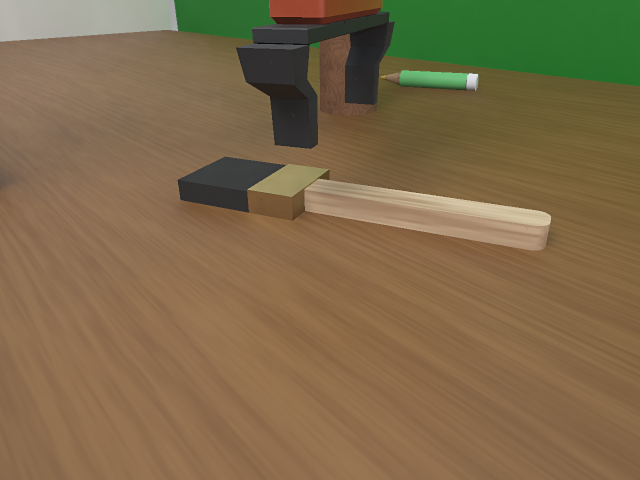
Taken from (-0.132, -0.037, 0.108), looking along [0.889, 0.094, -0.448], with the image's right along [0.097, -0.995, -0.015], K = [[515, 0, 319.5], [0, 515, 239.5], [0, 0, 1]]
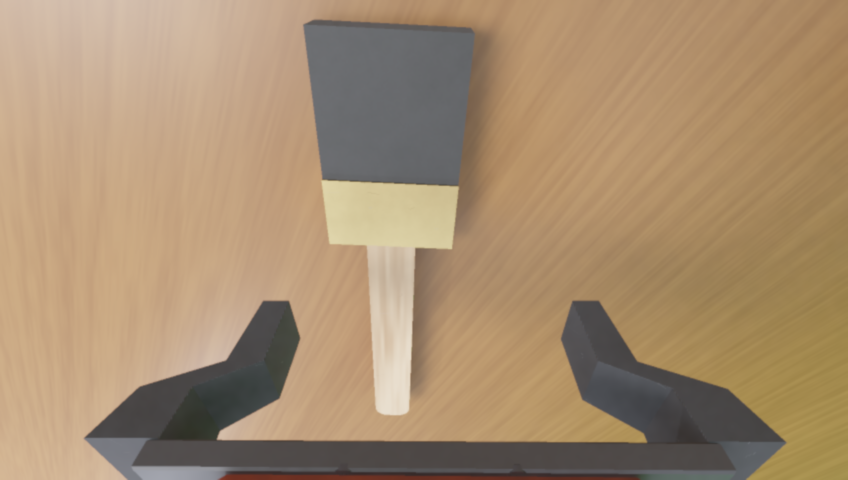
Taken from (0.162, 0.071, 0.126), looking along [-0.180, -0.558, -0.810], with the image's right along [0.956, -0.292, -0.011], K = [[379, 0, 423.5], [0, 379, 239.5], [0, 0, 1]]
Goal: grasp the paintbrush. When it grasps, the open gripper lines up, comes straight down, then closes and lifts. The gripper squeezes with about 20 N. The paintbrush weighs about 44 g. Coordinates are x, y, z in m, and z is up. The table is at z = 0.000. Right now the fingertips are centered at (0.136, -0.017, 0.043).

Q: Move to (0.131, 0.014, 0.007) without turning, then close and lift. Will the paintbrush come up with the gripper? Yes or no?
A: Yes

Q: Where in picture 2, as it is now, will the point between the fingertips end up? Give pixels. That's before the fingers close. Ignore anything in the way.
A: (391, 188)

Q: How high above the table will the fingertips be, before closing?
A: 0.007 m
